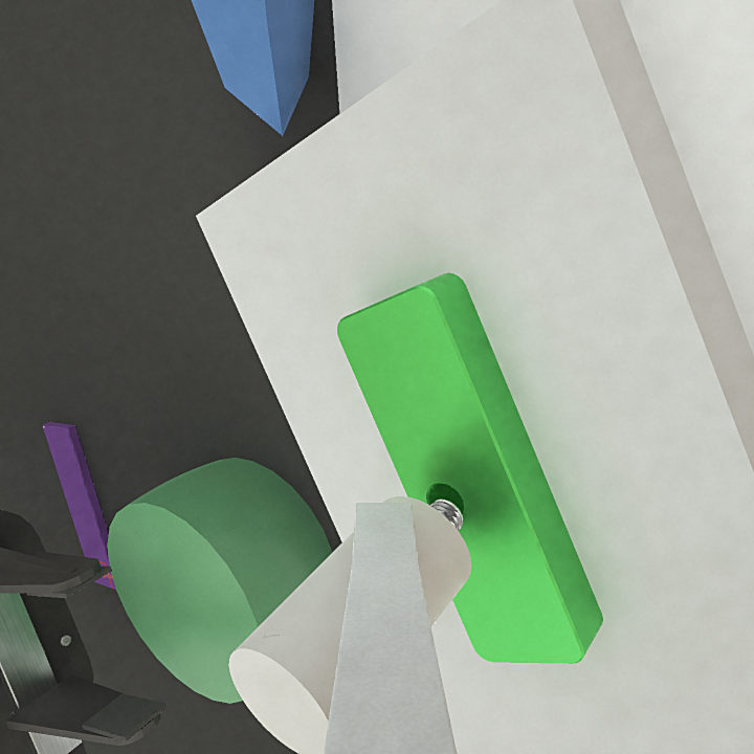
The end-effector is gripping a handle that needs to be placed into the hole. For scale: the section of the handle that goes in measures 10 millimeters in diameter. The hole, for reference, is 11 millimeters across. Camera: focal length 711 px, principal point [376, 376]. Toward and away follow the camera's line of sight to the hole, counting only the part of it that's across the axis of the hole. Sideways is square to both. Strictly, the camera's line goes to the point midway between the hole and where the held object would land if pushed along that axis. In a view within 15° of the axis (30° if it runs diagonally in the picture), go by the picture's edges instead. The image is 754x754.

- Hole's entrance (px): [445, 502]
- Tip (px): [448, 513]
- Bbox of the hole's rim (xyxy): [427, 484, 463, 521]
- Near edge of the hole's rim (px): [456, 492]
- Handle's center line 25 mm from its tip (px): [396, 572]
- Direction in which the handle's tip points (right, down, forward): [0.57, -0.44, 0.69]
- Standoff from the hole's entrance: 1.3 mm
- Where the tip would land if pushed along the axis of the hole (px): [450, 511]
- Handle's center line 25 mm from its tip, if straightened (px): [397, 562]

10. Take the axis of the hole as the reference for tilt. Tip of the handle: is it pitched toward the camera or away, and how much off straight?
Toward, 6°

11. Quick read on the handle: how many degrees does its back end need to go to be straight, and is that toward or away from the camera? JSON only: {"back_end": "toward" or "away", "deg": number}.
{"back_end": "toward", "deg": 6}

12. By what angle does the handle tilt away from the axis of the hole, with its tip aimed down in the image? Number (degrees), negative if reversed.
-4

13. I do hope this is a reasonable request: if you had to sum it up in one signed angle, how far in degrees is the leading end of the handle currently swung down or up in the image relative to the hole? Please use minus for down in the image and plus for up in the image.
+4°

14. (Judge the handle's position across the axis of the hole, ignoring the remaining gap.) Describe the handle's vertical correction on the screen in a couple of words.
Move it up

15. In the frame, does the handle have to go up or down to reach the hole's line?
It has to go up in the frame.

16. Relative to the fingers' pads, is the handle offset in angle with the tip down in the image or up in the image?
Up
